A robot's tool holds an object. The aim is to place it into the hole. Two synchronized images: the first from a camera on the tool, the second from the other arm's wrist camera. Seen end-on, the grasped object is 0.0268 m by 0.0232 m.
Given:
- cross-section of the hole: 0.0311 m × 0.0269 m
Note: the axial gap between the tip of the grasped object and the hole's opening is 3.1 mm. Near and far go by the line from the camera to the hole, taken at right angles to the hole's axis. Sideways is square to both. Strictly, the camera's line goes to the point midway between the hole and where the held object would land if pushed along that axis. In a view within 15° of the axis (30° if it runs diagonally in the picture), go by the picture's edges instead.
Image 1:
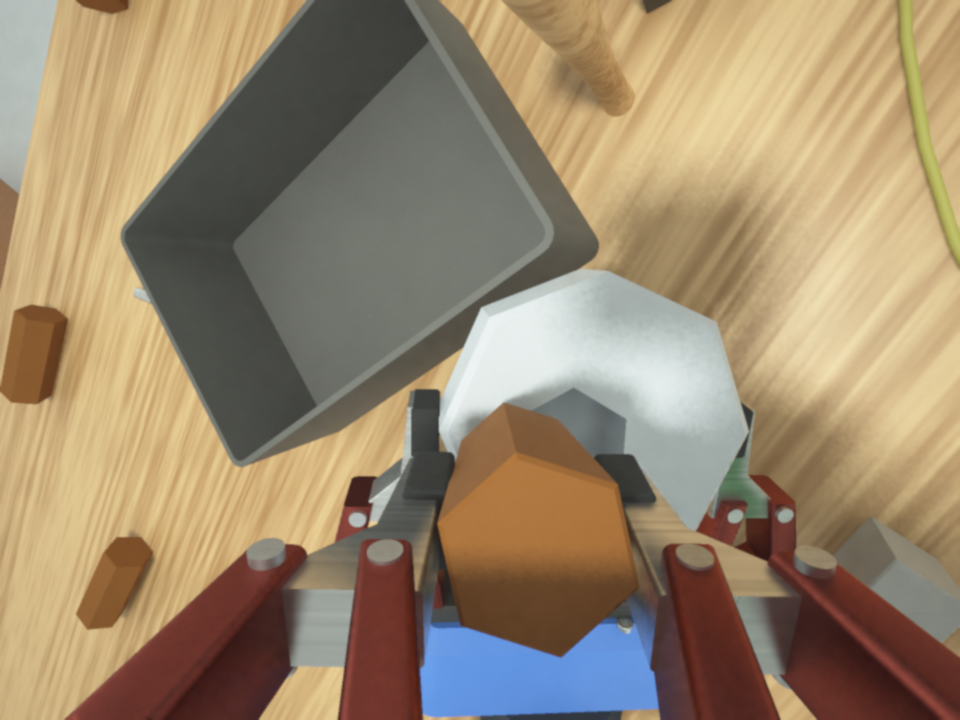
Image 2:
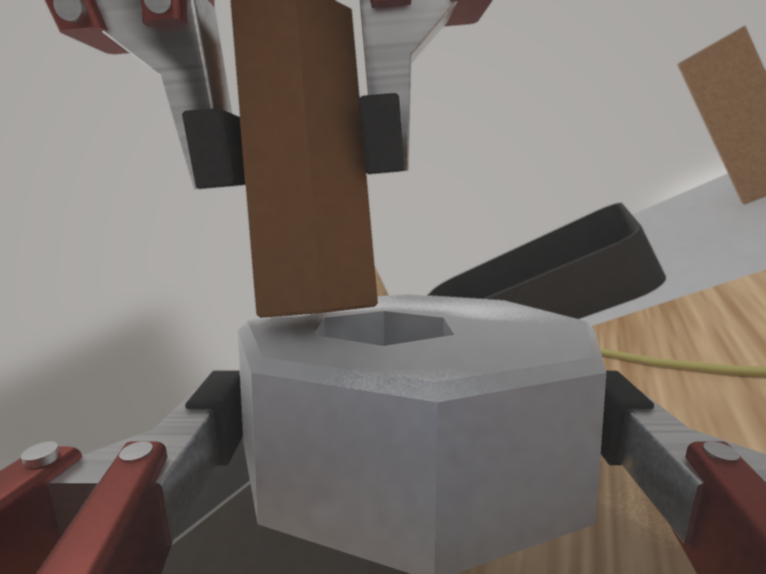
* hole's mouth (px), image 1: (570, 449)
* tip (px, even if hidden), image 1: (515, 456)
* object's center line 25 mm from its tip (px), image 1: (521, 484)
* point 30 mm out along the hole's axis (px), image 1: (607, 504)
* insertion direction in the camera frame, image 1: [-0.08, -0.18, 0.98]
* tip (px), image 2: (316, 311)
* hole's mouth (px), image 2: (384, 325)
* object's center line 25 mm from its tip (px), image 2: (306, 191)
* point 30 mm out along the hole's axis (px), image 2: (383, 178)
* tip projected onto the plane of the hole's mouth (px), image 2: (317, 326)
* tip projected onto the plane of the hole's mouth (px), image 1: (513, 452)
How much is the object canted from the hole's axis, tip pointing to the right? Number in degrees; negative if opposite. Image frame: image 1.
0
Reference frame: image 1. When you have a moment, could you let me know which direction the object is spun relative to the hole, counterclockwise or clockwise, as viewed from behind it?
Counterclockwise
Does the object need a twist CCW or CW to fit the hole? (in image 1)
It needs a 14° twist CW.
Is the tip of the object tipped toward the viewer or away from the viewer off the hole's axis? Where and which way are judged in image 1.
away
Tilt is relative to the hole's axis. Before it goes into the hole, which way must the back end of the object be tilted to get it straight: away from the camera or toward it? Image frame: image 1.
The back end must be tilted 10° away from the camera.
